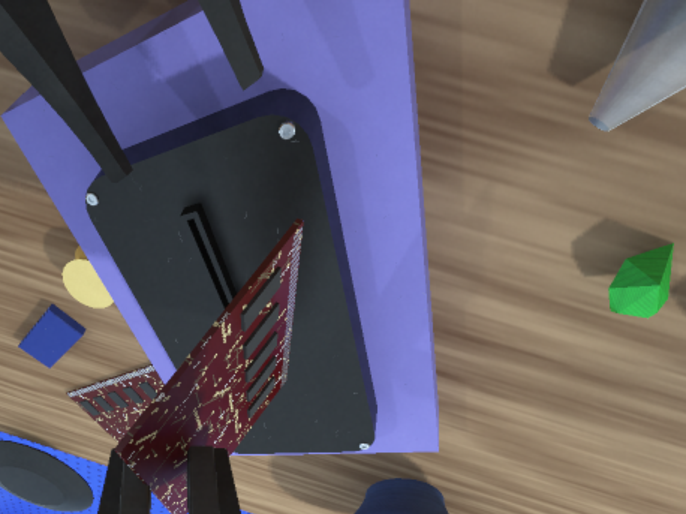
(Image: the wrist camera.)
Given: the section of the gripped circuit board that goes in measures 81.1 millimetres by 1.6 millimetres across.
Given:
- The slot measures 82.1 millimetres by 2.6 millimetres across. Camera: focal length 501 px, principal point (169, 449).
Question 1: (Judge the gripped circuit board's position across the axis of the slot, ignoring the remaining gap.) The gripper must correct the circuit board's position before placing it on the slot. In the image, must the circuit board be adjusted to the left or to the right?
To the left
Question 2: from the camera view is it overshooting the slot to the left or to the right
to the right
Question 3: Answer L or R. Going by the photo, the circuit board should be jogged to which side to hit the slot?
L
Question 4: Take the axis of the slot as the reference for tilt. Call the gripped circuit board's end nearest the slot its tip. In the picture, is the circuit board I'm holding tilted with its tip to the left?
No
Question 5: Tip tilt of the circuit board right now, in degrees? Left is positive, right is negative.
-20°
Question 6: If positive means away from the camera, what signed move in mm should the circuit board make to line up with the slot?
+28.6 mm
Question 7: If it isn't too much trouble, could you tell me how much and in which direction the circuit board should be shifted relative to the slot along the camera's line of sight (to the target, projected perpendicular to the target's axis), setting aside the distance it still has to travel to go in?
28.6 mm away from the camera
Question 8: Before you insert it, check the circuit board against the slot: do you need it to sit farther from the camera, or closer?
Farther
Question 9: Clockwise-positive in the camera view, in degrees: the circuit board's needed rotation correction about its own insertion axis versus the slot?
-24°
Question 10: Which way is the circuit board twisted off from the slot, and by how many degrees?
Clockwise, 24°
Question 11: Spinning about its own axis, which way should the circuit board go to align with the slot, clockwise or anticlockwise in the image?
It should go anticlockwise.
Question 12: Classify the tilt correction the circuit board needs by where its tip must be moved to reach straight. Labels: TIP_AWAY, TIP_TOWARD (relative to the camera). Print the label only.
TIP_AWAY
